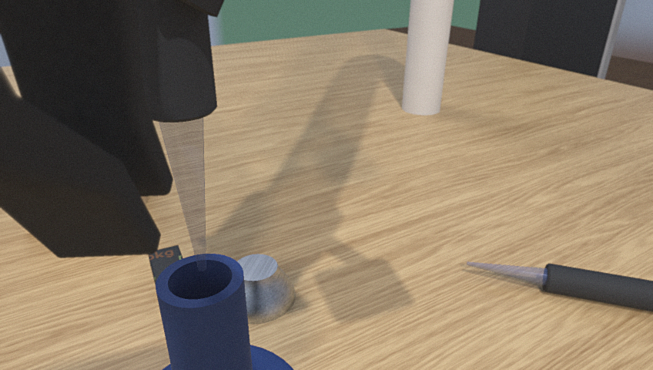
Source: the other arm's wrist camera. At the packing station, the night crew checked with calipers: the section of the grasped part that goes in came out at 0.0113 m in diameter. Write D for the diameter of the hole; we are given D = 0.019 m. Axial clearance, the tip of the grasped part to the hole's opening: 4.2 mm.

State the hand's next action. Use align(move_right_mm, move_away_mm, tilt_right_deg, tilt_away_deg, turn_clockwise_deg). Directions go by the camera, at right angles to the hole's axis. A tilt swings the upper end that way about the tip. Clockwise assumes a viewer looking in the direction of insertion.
align(-1.0, 1.2, 0, 0, 0)
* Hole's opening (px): (200, 278)
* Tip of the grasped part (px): (202, 269)
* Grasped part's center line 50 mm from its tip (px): (179, 106)
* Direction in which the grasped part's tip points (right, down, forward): [0.00, 0.89, 0.45]
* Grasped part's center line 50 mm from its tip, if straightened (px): (179, 106)
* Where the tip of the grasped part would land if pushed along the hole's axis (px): (204, 280)
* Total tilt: 0°
